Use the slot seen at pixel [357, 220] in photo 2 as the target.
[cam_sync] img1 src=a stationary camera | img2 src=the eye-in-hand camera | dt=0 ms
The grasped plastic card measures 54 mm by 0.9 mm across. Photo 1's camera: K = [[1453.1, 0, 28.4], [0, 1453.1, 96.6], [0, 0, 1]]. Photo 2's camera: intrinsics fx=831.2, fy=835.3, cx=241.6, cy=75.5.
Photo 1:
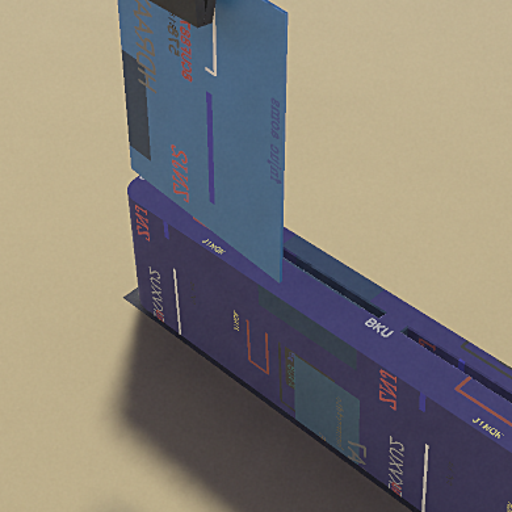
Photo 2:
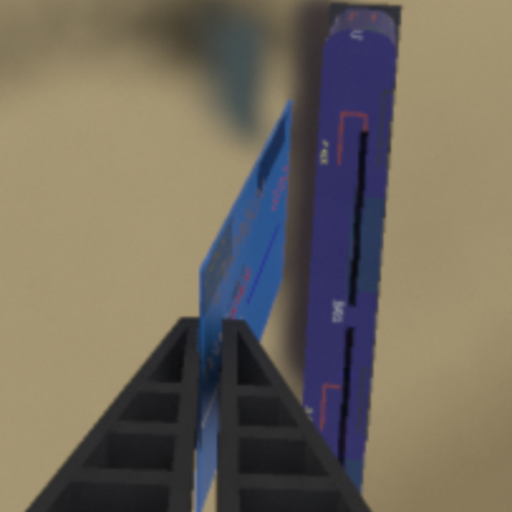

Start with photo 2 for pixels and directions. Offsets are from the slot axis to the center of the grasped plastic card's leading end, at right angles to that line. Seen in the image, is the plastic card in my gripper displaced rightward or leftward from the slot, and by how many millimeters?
Leftward, 21.6 mm
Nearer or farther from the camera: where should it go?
farther
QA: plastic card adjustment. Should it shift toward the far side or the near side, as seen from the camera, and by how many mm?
Far side, 10.9 mm
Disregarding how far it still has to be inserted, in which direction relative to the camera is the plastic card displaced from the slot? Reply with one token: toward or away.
toward
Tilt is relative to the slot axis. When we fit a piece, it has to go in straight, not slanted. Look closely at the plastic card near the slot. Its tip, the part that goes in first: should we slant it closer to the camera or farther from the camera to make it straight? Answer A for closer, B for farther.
B
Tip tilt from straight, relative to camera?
6° toward the camera.
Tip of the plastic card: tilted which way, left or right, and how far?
2° to the right
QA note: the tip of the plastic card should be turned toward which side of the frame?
Left
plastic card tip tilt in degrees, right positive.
2
